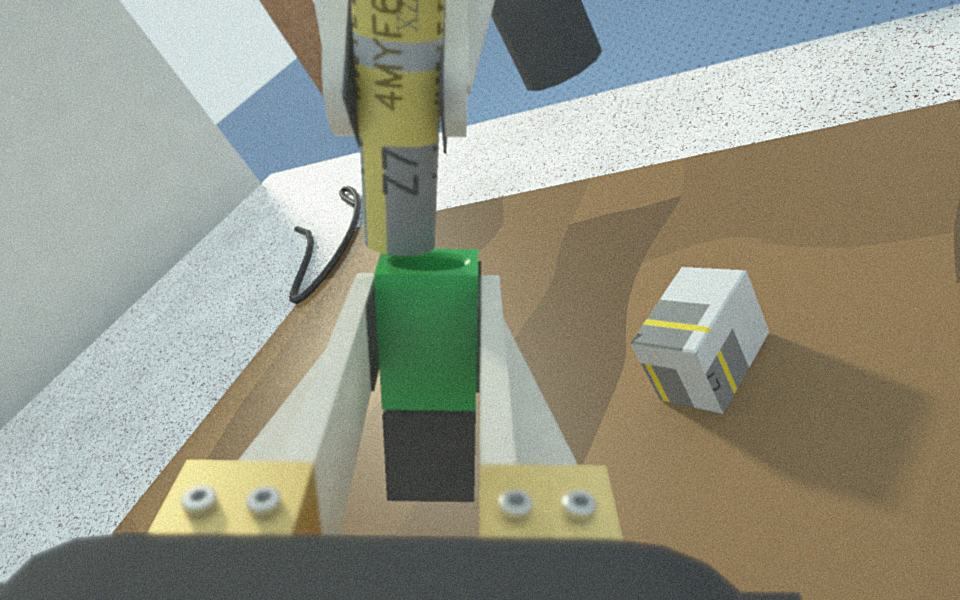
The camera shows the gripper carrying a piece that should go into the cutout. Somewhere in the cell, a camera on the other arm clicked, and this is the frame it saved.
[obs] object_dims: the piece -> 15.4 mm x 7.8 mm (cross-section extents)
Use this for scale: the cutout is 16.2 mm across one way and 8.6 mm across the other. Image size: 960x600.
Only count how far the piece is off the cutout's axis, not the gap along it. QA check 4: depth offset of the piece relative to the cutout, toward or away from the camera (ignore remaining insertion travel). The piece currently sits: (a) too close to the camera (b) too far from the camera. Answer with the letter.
b

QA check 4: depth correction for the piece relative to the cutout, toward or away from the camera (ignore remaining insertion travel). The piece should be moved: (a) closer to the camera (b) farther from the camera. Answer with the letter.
a

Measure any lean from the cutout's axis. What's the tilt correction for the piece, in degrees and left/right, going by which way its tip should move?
2° right

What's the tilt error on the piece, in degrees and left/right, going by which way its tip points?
2° left

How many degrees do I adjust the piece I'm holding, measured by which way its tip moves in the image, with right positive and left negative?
2°

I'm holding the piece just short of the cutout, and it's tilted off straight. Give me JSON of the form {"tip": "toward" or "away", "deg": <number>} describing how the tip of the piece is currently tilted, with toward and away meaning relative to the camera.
{"tip": "away", "deg": 18}

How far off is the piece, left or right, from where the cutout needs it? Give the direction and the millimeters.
6.0 mm left

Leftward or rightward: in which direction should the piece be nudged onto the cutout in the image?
Rightward
